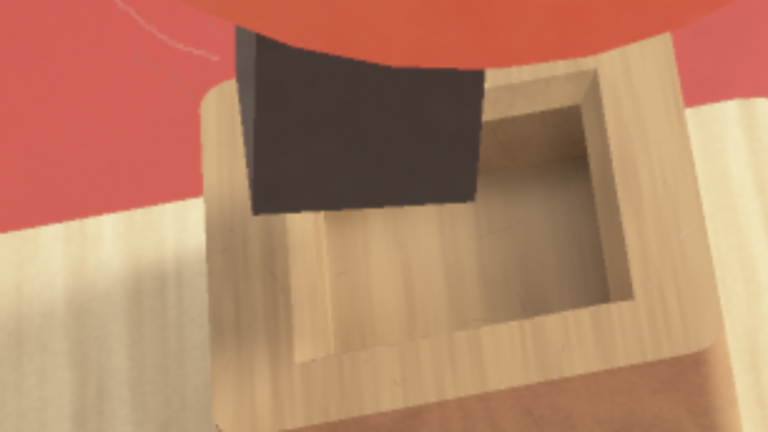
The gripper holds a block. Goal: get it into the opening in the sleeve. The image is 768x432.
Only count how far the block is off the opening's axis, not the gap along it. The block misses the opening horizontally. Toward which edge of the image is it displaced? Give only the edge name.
left
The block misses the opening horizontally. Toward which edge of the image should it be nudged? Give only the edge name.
right
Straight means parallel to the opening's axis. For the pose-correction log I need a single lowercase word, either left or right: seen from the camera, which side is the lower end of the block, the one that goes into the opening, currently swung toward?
left
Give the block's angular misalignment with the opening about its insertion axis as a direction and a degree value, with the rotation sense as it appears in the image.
anticlockwise 2 deg
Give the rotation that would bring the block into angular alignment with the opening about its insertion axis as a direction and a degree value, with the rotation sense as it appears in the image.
clockwise 2 deg
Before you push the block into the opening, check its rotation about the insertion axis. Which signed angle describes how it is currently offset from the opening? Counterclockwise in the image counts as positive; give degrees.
+2°
